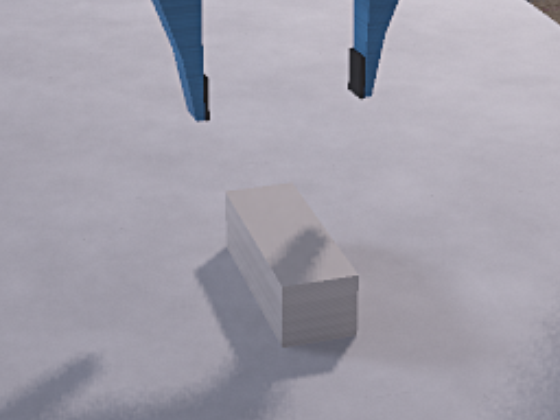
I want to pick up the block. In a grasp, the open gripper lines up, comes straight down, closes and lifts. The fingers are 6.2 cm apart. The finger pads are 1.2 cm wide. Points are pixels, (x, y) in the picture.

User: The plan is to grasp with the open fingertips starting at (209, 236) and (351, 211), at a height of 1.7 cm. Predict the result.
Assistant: It's held firmly, and lifts cleanly.
